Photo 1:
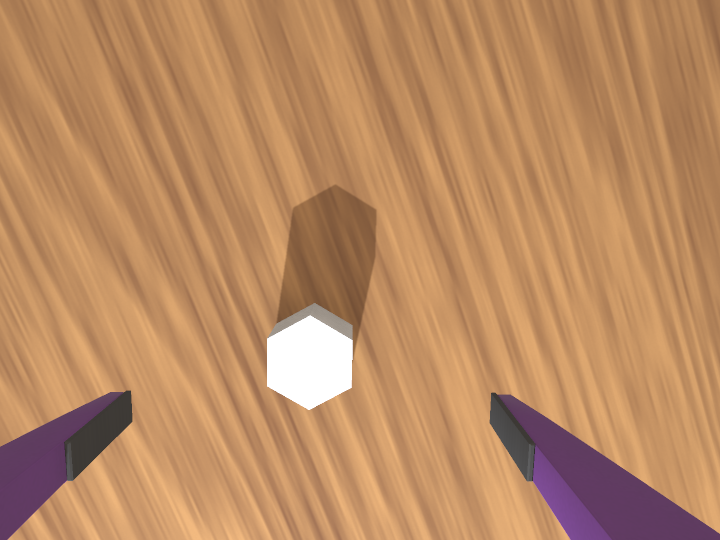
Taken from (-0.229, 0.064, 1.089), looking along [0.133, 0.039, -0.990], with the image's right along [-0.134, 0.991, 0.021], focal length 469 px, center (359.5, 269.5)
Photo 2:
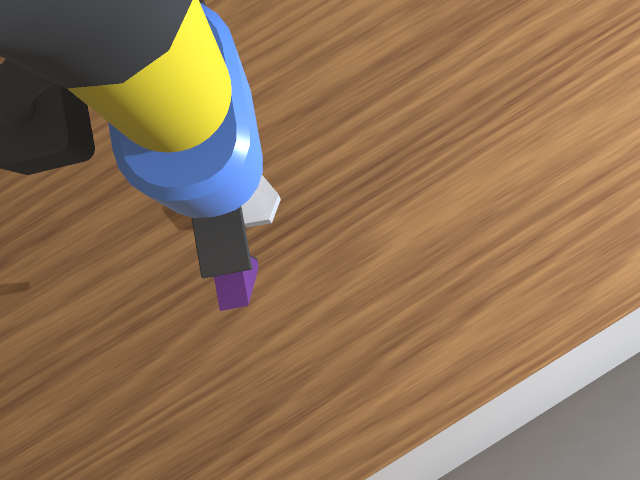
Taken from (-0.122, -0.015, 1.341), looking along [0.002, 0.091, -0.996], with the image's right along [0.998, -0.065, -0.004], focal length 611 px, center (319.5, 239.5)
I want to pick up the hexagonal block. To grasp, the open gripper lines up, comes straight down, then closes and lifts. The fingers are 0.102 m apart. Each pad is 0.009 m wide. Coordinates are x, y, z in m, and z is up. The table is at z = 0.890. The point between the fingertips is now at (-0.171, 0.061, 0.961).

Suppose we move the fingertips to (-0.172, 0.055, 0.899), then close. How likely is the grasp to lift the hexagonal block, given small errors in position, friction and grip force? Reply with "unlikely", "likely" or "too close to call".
likely

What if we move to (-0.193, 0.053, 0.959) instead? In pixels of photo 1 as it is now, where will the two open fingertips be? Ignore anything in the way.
(111, 327) and (472, 330)

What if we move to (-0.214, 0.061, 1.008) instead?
(23, 284) and (611, 290)
